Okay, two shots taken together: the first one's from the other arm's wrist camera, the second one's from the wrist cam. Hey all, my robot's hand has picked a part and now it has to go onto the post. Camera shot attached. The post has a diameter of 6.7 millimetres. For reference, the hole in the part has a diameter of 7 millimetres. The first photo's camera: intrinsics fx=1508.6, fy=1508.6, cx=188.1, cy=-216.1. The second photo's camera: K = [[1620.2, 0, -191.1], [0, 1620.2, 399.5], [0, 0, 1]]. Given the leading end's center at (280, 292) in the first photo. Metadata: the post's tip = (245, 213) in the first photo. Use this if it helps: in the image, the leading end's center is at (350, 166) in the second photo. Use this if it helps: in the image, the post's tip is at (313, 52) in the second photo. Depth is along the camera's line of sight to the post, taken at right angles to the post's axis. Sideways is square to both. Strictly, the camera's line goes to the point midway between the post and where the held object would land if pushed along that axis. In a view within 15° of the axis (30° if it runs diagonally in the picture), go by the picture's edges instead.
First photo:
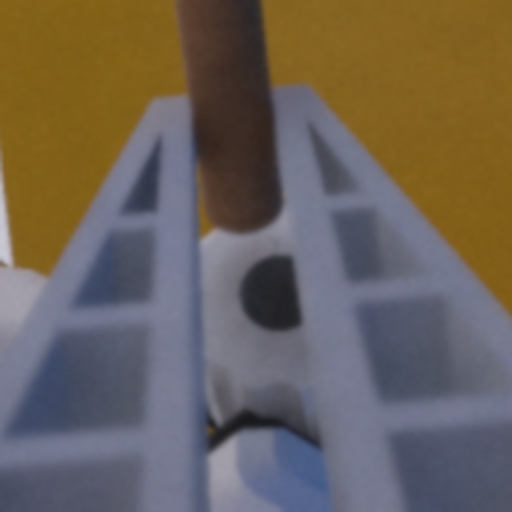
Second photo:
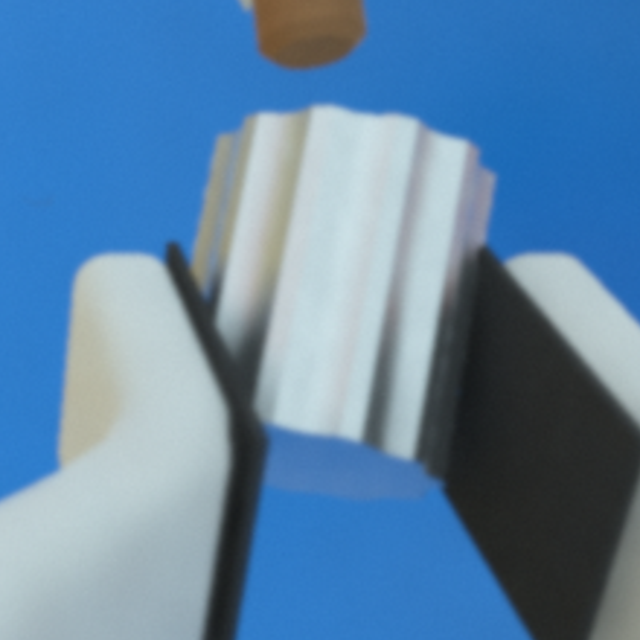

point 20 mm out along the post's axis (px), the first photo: (266, 381)
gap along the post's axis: 6.9 mm
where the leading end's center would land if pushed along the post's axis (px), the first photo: (272, 230)
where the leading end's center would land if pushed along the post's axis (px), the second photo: (337, 67)

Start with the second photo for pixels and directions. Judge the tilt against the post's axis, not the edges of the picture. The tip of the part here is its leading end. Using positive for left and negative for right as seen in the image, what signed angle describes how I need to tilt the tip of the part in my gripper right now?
16°

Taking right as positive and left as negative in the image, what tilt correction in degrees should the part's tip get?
-16°

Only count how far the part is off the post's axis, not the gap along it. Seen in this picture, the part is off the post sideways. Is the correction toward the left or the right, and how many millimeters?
Toward the left, 1.4 mm

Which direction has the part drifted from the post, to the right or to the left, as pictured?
It has drifted to the right.
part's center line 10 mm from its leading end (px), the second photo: (323, 312)

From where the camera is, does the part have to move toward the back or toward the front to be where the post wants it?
front

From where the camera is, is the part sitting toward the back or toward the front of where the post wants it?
back
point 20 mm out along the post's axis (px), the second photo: (352, 355)
